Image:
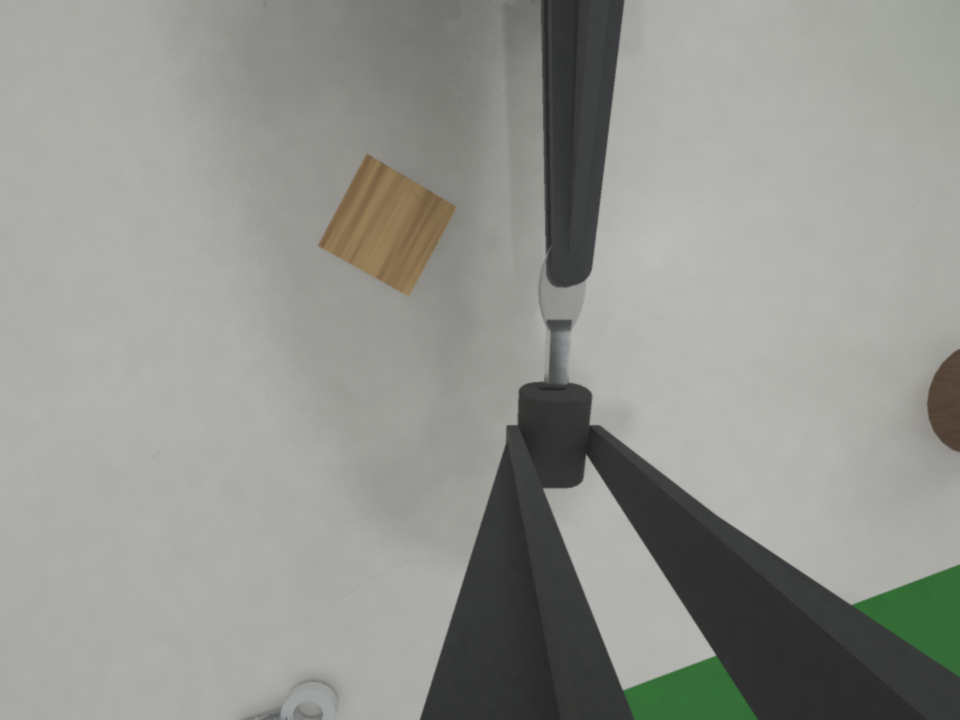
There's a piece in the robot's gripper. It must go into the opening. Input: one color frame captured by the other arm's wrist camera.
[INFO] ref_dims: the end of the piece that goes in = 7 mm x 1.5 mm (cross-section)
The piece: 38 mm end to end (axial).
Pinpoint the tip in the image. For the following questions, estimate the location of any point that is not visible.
(556, 383)

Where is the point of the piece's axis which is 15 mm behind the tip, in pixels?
(559, 330)

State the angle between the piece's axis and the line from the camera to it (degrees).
78

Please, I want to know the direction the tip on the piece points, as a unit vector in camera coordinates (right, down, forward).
[-0.01, 0.99, 0.14]

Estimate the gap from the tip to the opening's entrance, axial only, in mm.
1.9

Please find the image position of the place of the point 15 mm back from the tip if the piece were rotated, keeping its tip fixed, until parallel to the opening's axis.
(560, 331)

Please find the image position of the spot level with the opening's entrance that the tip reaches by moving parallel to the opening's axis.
(556, 390)

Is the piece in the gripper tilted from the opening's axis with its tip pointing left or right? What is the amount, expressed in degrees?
1° right

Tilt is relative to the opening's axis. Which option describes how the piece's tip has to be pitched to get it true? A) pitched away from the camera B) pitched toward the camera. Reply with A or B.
A

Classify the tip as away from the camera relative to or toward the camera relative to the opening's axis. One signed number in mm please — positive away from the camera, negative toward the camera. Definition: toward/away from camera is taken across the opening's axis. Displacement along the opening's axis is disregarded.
-0.8

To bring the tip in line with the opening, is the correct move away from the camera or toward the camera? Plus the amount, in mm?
0.8 mm away

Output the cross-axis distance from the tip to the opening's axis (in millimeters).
1.5

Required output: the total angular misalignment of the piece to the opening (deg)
9
